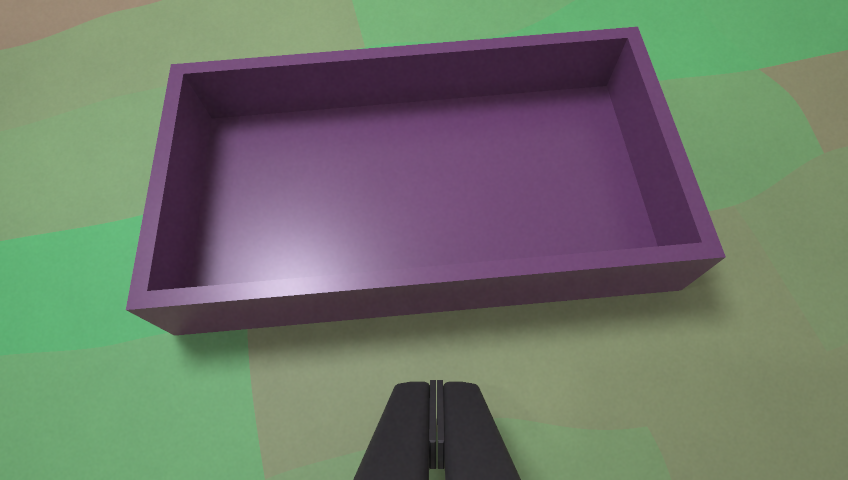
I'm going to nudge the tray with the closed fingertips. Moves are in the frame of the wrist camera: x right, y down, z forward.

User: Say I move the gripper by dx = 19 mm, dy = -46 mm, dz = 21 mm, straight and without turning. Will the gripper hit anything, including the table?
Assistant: Yes
